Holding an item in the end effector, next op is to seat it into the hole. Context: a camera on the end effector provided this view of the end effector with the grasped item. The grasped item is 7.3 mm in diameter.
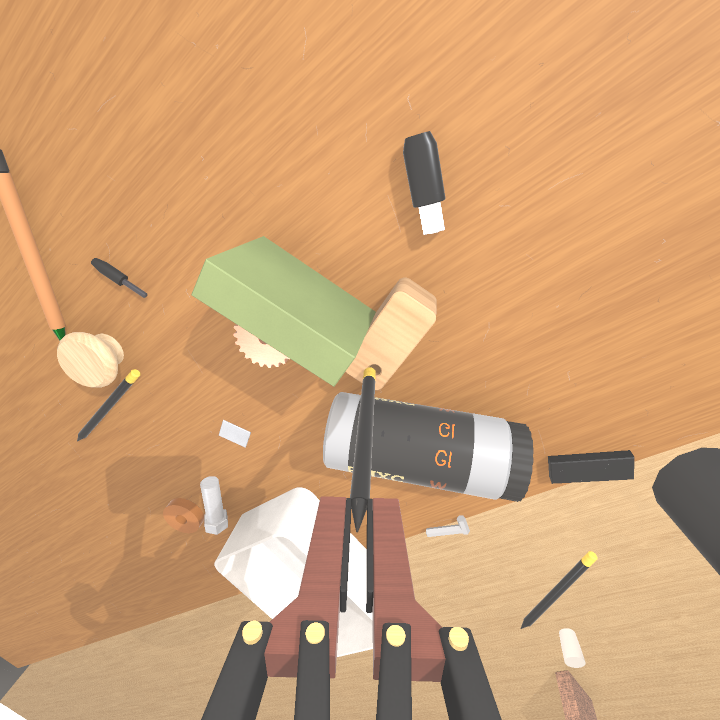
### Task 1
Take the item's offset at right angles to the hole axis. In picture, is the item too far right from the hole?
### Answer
No
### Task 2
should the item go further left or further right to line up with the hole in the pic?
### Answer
further right
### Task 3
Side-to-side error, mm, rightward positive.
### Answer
-2 mm
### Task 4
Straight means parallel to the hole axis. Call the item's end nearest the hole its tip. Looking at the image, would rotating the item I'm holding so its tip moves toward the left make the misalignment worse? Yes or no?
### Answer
Yes
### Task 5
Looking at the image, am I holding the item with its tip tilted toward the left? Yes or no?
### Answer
Yes
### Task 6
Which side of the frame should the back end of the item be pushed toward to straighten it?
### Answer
Left
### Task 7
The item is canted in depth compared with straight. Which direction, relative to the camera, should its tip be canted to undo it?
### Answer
Toward the camera
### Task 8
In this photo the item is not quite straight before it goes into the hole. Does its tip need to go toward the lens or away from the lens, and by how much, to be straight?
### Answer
Toward the lens, 4°
